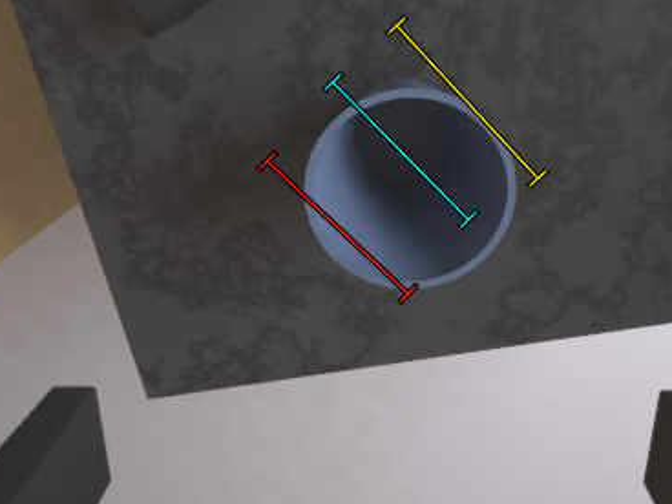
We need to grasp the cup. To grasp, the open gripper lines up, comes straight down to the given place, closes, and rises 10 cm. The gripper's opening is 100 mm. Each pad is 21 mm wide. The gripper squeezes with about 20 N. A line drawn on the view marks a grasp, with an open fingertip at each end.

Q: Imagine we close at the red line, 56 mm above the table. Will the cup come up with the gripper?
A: No
